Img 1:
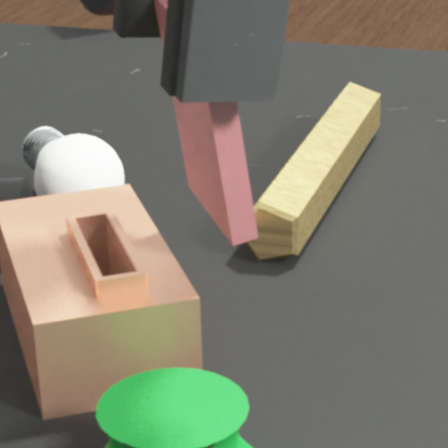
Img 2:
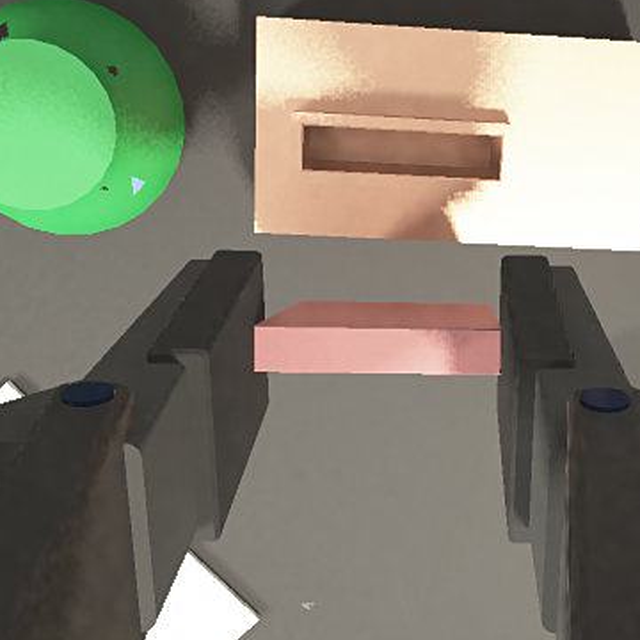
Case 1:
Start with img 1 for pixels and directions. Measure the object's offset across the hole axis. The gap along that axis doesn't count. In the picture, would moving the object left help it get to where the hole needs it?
Yes
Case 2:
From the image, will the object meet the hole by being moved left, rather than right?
Yes
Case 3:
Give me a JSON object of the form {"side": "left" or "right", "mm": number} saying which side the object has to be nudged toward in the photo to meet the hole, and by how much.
{"side": "left", "mm": 26.5}
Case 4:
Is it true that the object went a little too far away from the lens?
Yes
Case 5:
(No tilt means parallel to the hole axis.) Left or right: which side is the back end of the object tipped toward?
Left
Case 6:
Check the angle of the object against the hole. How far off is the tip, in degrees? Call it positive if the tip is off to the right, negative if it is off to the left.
+7°
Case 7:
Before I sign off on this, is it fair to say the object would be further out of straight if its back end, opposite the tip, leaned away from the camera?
No
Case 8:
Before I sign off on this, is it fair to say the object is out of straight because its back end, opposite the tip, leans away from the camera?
No
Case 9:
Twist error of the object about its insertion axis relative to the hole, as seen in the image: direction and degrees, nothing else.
counterclockwise 2°
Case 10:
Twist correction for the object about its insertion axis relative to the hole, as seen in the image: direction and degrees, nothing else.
clockwise 2°
